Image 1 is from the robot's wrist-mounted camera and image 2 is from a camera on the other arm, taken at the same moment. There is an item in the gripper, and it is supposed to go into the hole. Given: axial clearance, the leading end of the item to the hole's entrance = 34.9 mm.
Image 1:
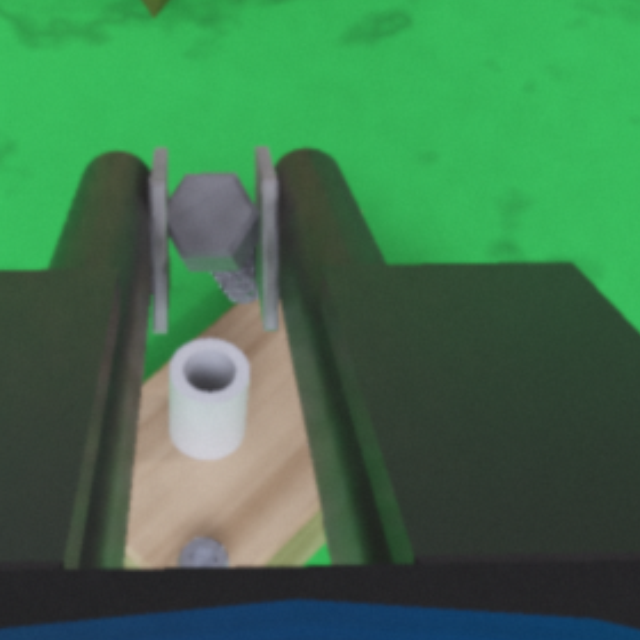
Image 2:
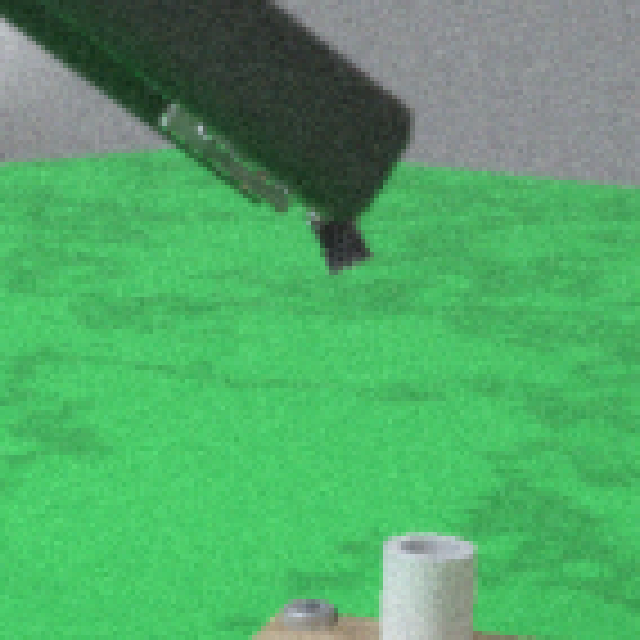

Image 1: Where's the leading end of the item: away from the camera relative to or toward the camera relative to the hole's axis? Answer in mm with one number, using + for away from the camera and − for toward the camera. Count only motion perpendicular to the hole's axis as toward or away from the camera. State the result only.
-12.9

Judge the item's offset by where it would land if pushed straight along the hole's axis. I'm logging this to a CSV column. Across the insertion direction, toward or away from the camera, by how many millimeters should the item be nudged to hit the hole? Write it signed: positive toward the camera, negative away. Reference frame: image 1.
-12.9

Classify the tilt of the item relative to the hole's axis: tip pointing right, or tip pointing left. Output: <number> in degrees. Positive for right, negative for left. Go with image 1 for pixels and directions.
11.6

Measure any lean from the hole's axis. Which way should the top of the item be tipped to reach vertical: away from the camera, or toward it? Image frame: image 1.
away

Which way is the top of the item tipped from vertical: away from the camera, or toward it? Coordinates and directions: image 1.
toward

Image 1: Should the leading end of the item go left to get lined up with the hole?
yes

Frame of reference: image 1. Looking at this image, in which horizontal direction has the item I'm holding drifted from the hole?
To the right.
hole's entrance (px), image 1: (209, 370)
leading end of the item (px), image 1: (245, 280)
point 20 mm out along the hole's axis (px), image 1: (214, 276)
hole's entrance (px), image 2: (429, 546)
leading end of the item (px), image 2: (351, 265)
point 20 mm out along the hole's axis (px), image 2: (434, 381)
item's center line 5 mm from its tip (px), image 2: (334, 225)
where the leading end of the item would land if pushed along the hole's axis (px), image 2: (343, 564)
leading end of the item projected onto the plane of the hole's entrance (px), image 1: (233, 451)

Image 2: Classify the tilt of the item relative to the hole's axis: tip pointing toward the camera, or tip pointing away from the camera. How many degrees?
toward, 1.4°
